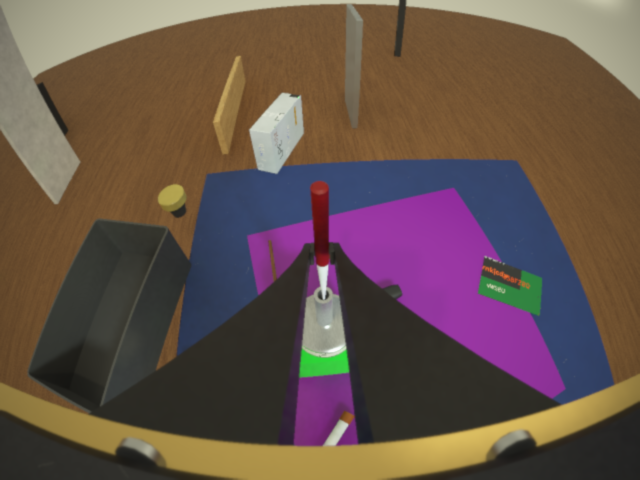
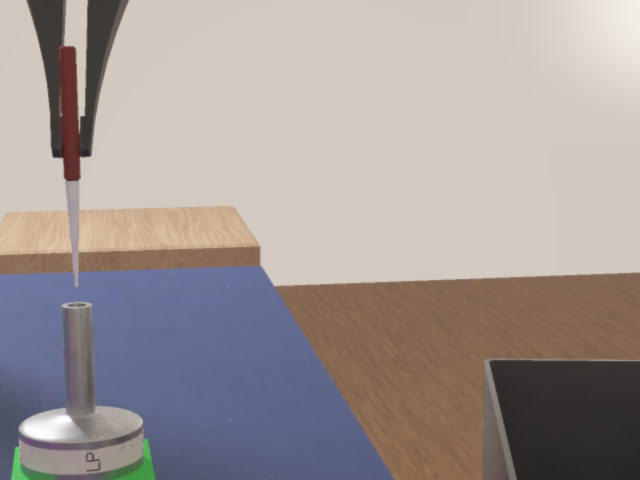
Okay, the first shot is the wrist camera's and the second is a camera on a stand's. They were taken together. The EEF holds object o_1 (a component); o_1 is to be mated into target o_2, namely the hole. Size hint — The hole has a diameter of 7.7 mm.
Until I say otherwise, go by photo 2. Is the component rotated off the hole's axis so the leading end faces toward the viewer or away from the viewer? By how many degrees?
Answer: 0 degrees

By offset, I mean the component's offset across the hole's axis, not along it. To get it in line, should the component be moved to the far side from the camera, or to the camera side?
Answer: To the camera side, 5.7 mm.

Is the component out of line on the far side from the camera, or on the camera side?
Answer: On the far side from the camera, 5.7 mm.
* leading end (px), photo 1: (323, 298)
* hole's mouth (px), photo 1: (323, 294)
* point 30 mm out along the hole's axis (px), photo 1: (322, 271)
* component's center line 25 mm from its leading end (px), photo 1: (323, 279)
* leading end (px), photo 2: (76, 286)
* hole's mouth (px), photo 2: (76, 305)
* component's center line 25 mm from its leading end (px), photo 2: (74, 225)
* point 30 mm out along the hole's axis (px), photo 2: (74, 231)
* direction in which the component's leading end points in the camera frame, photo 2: [0.01, 0.99, 0.16]
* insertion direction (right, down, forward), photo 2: [0.01, 0.99, 0.16]
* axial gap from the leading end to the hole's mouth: 6.6 mm
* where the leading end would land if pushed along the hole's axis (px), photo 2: (76, 302)
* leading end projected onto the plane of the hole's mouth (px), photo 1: (324, 302)
